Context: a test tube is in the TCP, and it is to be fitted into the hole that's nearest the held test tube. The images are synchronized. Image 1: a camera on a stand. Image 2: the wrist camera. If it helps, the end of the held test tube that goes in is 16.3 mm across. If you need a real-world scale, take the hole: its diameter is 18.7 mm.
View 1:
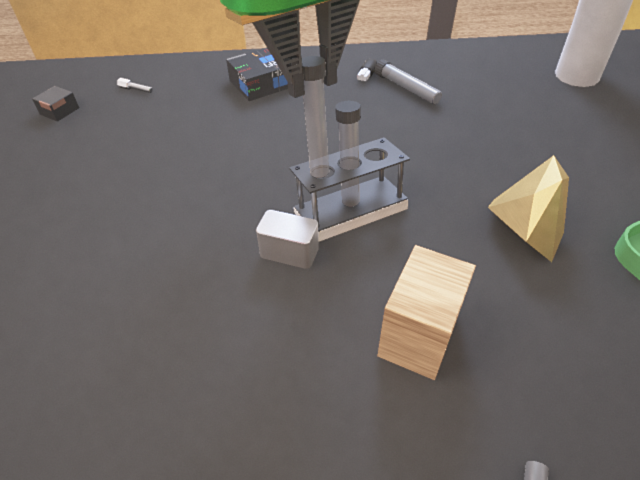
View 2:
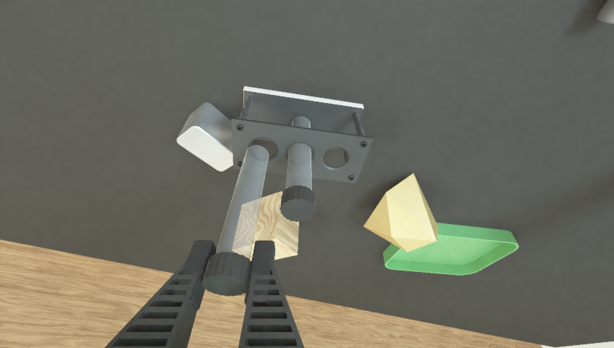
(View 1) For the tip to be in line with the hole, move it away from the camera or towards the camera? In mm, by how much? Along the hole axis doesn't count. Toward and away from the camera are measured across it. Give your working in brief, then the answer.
View 1: tip at (319, 173), hole at (322, 171)
View 2: tip at (257, 153), hole at (263, 149)
Let g be the gap along the axis, d the offset away from view 1's camera, and s the offset to the right in view 1
s ≈ -2.2 mm
In view 1 it looks -1.0 mm out along the axis: 0.84 g + 0.55 d = -1.0
In view 2 it looks 3.6 mm out along the axis: 0.6 g - 0.77 d + 0.22 s = 3.6
Solving: g = 1.5 mm, d = -4.1 mm
Answer: Away, 4.1 mm

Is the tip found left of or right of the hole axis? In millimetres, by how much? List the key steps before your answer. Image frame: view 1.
Tip at (319, 173), hole at (322, 171)
Gap along the axis ≈ 1.5 mm
Pushed straight in, it lands at (319, 174)
Its miss has a component of 2.6 px left
Scale that way ≈ 1.17 px/mm
Offset = 2.6 / 1.17 = 2.2 mm
Answer: Left, 2.2 mm
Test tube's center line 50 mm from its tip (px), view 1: (315, 119)
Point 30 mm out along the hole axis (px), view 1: (320, 140)
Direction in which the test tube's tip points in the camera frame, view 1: [0.07, 0.75, 0.66]
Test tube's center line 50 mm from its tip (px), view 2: (244, 206)
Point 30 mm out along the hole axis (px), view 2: (257, 178)
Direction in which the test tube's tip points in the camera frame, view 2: [0.00, -0.66, 0.75]
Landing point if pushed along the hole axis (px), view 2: (258, 152)

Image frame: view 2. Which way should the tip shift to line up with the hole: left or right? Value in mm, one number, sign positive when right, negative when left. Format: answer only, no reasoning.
3.3

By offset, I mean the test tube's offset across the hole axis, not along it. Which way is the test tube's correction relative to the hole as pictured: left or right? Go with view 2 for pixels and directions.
Right

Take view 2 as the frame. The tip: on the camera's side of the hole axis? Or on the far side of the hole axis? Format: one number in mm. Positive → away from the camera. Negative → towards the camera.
3.4

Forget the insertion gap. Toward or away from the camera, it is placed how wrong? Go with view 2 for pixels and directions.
Too far away from the camera
